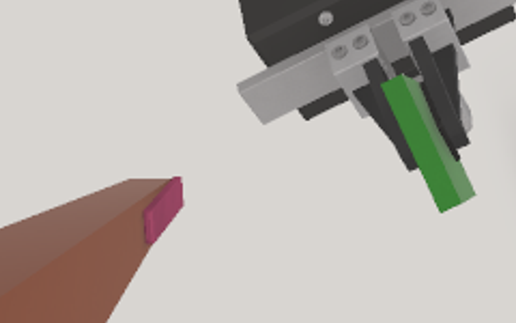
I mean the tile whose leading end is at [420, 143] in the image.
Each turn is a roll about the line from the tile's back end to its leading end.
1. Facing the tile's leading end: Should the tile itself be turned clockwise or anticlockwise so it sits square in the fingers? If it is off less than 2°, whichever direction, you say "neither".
neither
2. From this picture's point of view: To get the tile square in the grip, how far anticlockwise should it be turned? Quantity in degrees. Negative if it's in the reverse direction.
0
